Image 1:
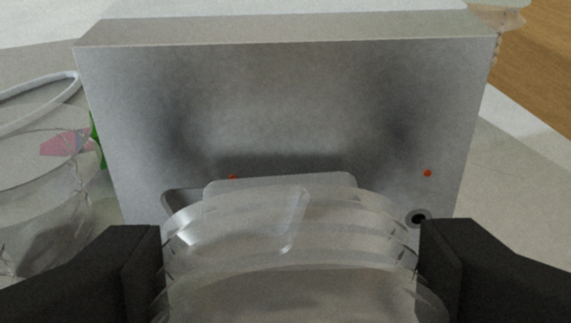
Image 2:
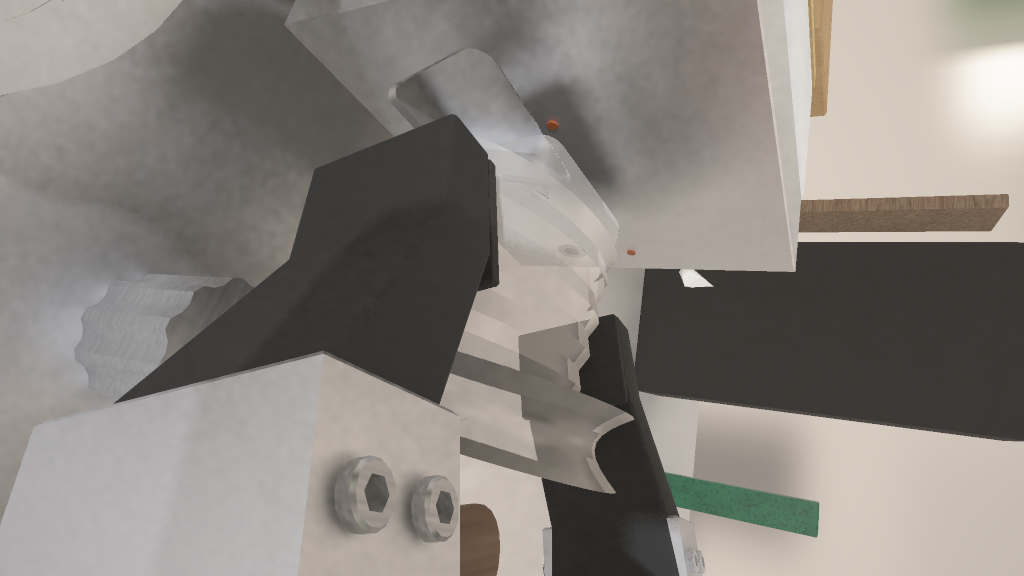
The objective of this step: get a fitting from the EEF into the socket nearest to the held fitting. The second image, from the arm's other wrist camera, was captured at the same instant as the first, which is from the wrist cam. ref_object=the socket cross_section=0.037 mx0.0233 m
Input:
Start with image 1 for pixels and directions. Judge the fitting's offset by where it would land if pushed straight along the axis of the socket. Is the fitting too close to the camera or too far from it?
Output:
Too close

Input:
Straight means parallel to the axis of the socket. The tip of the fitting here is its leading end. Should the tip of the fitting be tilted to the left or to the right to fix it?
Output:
The tip should be tilted to the right.

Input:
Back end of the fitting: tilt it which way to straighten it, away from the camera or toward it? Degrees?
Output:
Toward the camera, 6°

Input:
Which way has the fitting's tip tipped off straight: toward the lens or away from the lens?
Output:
Toward the lens, by 6°.

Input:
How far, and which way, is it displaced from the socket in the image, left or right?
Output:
11 mm right

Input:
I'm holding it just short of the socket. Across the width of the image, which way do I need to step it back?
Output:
To the left.

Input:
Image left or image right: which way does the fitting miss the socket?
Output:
Image right
